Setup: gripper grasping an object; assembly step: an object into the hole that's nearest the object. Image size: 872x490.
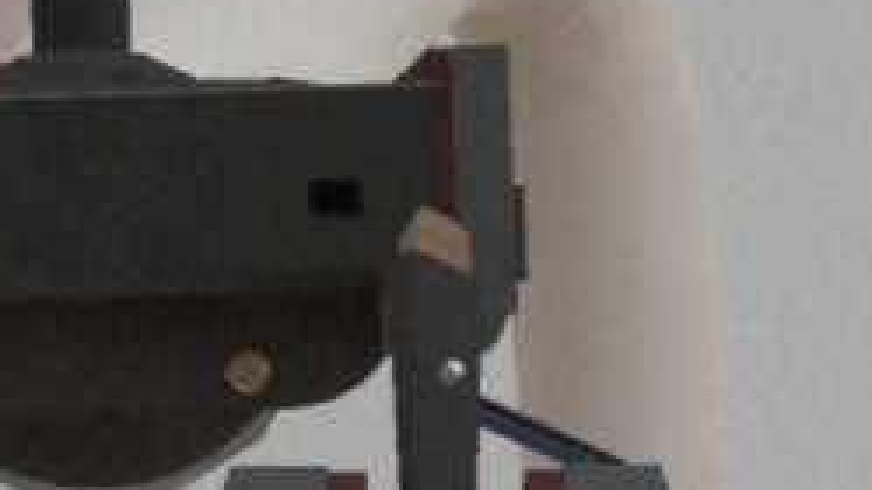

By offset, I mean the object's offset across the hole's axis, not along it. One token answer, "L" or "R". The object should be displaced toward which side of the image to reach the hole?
L

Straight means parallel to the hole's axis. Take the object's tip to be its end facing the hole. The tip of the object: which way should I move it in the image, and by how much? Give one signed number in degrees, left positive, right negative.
5°

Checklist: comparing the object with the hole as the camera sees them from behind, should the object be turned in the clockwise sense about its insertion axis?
No

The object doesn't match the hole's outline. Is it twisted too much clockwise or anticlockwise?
clockwise

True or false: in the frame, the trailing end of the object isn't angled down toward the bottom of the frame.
False

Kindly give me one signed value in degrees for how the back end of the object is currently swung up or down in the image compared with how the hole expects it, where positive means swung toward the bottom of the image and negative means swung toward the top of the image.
+26°
